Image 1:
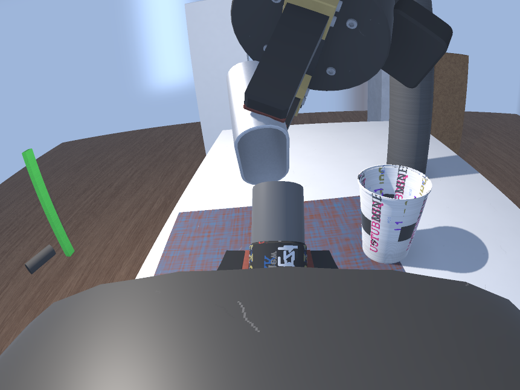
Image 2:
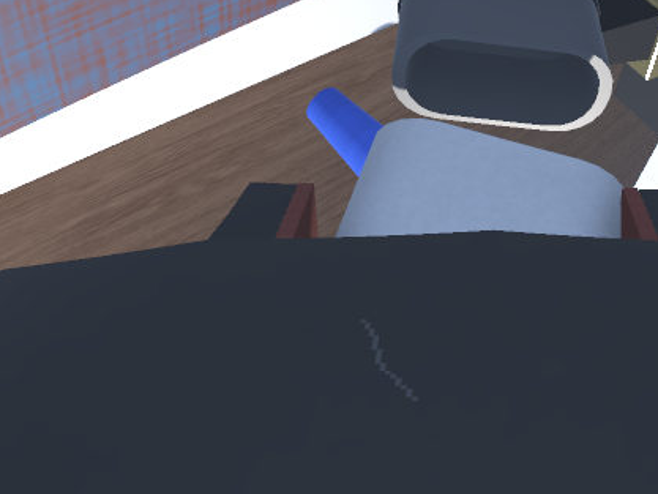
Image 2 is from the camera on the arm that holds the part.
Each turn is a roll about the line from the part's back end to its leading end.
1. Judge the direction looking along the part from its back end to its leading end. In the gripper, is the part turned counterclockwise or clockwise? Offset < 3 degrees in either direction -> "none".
clockwise

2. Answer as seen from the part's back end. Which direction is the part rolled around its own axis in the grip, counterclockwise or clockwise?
clockwise

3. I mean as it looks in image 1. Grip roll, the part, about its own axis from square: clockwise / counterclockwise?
counterclockwise

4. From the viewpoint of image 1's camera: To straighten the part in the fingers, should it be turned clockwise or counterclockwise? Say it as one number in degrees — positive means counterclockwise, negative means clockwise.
-7

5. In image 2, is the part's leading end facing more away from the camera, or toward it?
away
